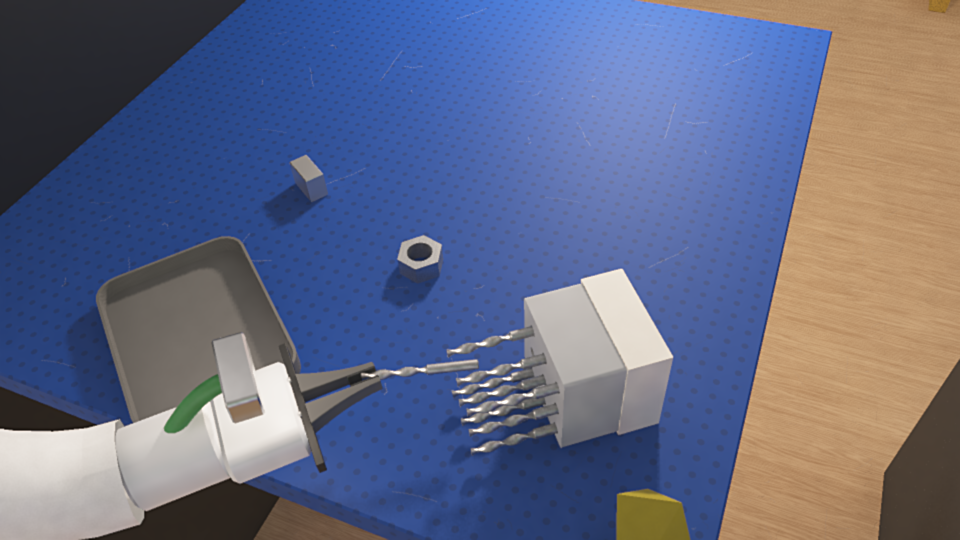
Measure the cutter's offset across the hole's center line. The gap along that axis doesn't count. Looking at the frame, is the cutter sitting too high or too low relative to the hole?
Too high

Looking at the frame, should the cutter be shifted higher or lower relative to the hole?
Lower

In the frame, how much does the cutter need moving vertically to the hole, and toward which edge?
2.2 mm, toward the bottom edge

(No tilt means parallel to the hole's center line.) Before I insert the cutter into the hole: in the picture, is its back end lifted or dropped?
Lifted

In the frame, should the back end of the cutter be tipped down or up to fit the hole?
down

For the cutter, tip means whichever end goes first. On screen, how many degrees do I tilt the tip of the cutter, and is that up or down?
9°, up
